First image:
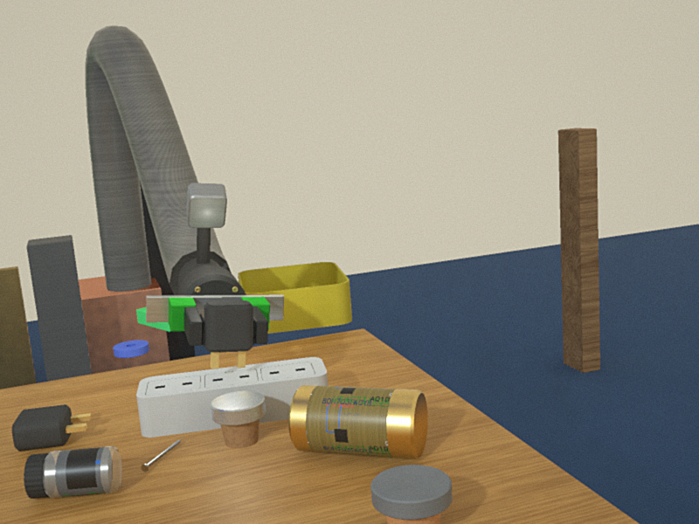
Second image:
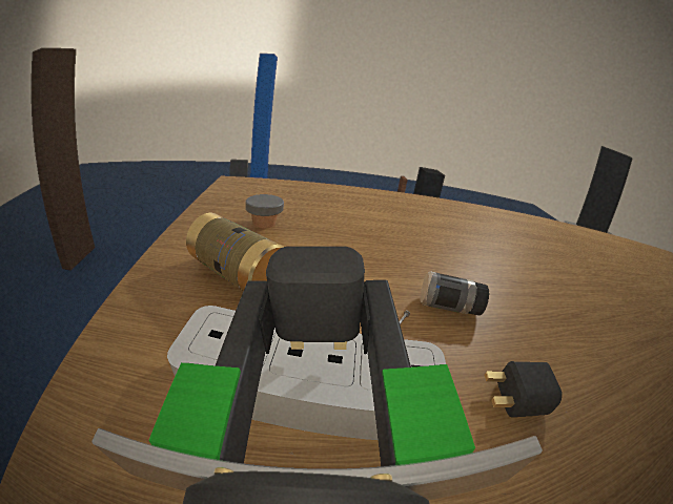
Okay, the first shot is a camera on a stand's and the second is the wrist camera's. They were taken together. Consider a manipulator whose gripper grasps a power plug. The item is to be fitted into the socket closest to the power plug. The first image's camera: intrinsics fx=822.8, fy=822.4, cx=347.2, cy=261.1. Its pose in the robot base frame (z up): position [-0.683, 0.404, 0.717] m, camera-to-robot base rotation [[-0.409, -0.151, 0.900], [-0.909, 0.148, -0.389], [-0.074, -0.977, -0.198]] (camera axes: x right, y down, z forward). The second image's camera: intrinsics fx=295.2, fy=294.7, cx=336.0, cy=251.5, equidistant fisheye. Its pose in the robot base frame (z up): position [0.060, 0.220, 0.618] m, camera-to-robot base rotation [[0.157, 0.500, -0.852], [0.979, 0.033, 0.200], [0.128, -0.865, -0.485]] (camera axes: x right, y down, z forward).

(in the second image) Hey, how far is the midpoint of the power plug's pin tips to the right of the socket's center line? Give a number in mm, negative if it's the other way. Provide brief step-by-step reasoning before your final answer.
Tip at (318, 347), socket at (315, 355)
Gap along the axis ≈ 8.7 mm
Pushed straight in, it lands at (317, 357)
Its miss has a component of 2.7 px right
Scale that way ≈ 1.85 px/mm
Offset = 2.7 / 1.85 = 1.5 mm
Final answer: 1.5
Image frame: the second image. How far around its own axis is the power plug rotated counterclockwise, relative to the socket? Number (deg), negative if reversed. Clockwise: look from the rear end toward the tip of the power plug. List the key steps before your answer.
Across its tip, its midline runs from (291, 346) to (346, 347)
Matched to the socket, that would run from (292, 344) to (346, 349)
So it's rolled about 7° counterclockwise
Final answer: 7
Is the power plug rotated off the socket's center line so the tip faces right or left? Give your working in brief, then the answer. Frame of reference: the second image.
Tip at (318, 347)
50 mm back along its center line: (315, 268)
If it were straight, that would be at (330, 266)
The difference has a component of 13.9 px left
At about 2.41 px/mm, that's 13.9 / 2.41 = 5.8 mm
Its rear end leans asin(5.8 / 50) = 7° that way, so its tip points right
Final answer: Right
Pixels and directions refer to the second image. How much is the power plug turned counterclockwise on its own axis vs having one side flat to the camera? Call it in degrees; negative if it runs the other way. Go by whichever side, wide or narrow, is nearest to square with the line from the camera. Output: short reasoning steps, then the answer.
Across its tip, its midline runs from (291, 346) to (346, 347)
Square to the camera, that would run from (291, 348) to (346, 345)
So it's rolled about 4° clockwise
Final answer: -4
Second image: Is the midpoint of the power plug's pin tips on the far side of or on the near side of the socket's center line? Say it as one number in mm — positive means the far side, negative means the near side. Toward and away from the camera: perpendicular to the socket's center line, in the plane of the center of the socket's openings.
-1.3
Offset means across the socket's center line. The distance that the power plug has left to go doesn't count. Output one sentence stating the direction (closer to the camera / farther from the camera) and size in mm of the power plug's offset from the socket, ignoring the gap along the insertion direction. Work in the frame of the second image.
The power plug is 1.3 mm closer to the camera.
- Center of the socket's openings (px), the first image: (231, 378)
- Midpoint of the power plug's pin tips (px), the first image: (228, 367)
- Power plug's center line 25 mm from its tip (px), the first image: (228, 338)
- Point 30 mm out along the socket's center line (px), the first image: (227, 343)
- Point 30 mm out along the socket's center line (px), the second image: (320, 315)
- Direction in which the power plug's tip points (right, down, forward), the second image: [-0.01, 0.85, 0.52]
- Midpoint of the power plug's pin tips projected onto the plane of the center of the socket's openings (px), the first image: (229, 377)
